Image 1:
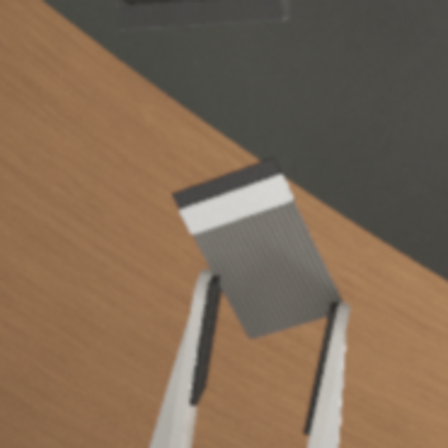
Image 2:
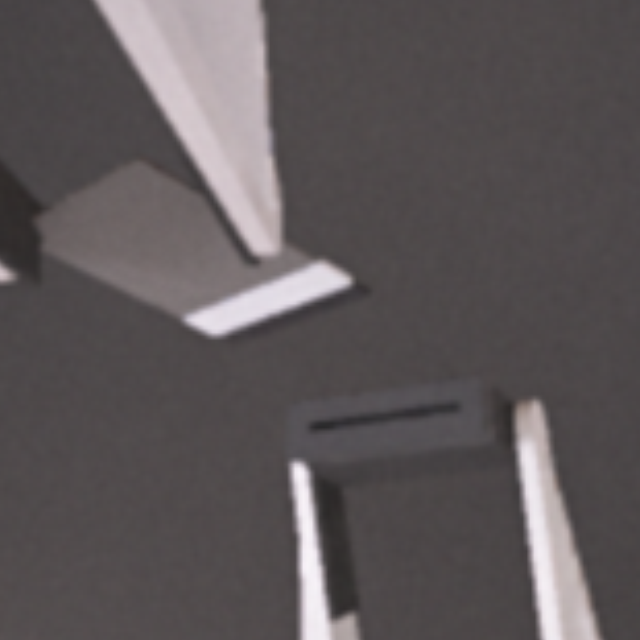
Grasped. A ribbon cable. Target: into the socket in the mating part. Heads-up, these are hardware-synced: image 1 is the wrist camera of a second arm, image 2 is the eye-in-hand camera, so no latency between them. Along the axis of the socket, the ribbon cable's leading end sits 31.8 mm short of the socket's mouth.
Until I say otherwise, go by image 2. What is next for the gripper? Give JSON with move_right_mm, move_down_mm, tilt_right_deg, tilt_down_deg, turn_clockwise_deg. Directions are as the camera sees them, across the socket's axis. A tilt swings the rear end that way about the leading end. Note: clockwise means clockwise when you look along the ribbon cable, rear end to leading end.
{"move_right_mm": -0.5, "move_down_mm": 5.0, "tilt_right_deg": 18, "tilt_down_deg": 5, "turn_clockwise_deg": 1}
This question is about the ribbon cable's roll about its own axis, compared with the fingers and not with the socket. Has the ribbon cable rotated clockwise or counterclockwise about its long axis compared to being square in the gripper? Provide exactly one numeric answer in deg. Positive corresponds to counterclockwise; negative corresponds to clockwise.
-4
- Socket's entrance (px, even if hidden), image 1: [204, 24]
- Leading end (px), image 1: [221, 175]
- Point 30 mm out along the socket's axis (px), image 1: [218, 174]
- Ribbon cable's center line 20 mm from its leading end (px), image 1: [261, 256]
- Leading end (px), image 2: [300, 318]
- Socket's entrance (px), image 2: [382, 416]
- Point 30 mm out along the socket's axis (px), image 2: [301, 359]
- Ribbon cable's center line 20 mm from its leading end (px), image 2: [191, 260]
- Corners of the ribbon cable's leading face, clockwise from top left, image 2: [237, 339], [369, 290], [369, 296], [236, 345]
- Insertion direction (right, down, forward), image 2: [0.29, 0.28, 0.91]
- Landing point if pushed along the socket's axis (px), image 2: [385, 385]
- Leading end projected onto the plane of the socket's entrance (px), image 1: [207, 23]
